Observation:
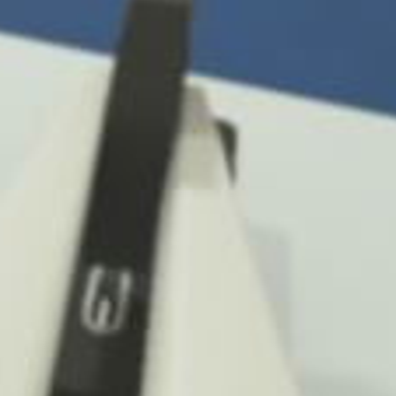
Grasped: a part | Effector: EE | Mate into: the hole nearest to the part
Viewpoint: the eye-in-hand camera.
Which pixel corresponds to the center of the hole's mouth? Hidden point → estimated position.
(106, 297)
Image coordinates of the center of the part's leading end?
(111, 275)
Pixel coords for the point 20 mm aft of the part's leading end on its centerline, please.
(138, 125)
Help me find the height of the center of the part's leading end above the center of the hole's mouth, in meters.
0.0031
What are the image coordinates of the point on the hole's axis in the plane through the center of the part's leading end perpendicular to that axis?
(111, 276)
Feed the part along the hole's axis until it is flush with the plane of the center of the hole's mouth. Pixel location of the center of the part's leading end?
(106, 296)
